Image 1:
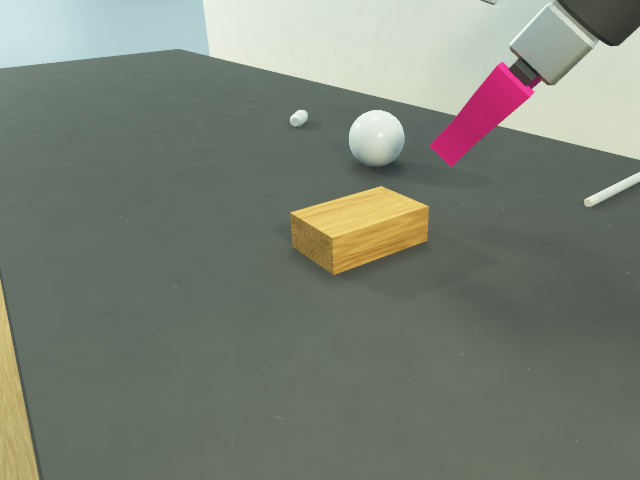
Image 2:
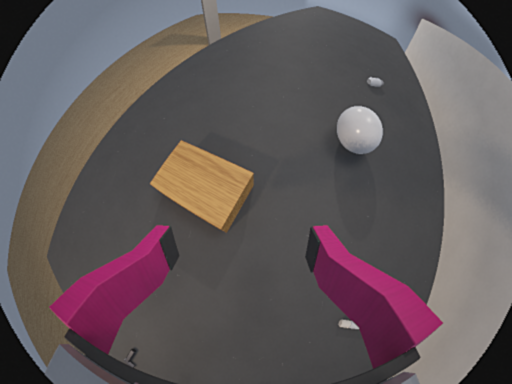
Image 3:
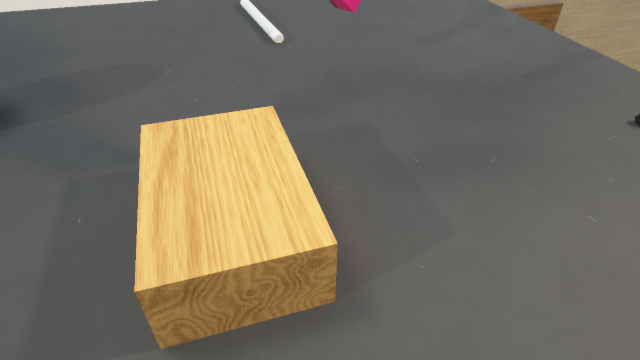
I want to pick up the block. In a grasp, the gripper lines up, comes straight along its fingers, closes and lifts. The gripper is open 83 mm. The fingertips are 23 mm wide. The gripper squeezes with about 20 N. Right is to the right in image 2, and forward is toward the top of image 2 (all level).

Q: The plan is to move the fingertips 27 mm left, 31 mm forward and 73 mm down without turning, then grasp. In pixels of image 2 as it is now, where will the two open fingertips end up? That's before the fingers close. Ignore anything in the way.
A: [184, 216] and [260, 217]

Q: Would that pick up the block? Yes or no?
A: No

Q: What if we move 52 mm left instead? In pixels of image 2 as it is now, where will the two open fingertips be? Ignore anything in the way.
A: [119, 234] and [221, 243]

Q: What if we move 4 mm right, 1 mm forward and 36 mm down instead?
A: [198, 244] and [299, 243]

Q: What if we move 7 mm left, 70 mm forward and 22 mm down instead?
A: [190, 161] and [285, 159]

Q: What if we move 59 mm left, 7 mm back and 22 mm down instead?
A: [128, 244] and [217, 254]

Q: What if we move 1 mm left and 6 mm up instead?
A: [170, 240] and [308, 242]

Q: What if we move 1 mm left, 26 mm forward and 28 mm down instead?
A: [191, 212] and [293, 212]

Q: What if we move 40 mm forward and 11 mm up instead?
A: [175, 177] and [307, 175]
